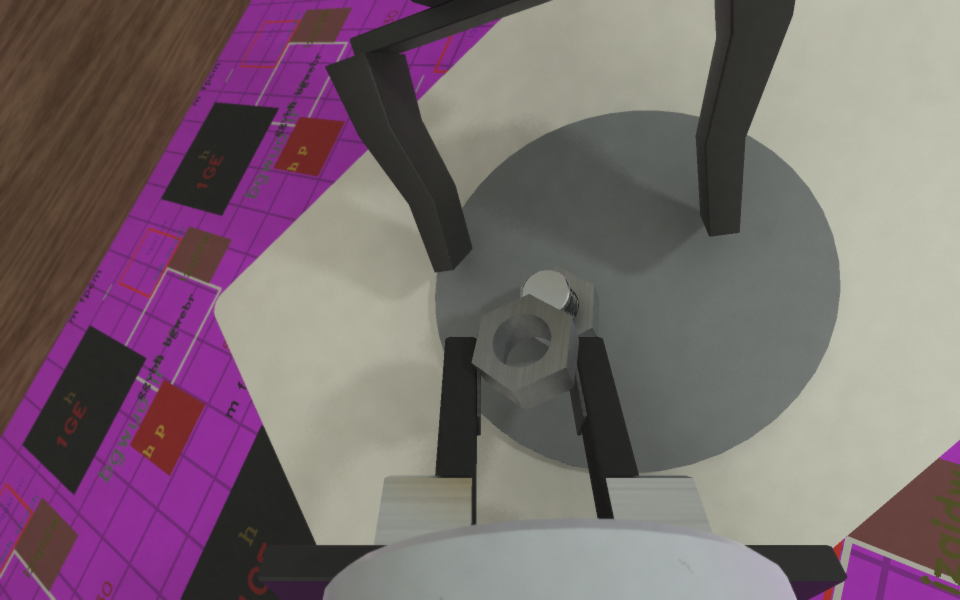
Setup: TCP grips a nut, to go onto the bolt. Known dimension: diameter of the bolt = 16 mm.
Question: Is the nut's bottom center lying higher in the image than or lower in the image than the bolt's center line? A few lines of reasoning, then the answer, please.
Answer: Bottom at (532,361), bolt at (544,291)
Gap along the axis ≈ 3.8 mm
Pushed straight on, it lands at (536,364)
Its miss has a component of 71.3 px down in the image
Scale that way ≈ 3.14 px/mm
Offset = 71.3 / 3.14 = 22.7 mm
So: Lower
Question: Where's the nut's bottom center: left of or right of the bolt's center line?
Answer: Left
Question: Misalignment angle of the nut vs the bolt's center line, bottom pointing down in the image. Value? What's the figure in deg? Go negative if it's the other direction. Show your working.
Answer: Bottom at (532,361)
10 mm back along its center line: (524,345)
If it were straight, that would be at (523,354)
The difference has a component of 8.9 px up in the image
At about 3.58 px/mm, that's 8.9 / 3.58 = 2.5 mm
Its upper end leans asin(2.5 / 10) = 14° that way, so its bottom points down in the image
So: 14
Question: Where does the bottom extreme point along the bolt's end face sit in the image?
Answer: (546,313)
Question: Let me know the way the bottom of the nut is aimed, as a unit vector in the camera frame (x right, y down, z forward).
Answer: [0.32, 0.54, 0.78]
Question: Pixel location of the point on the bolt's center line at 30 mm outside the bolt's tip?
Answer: (517,252)
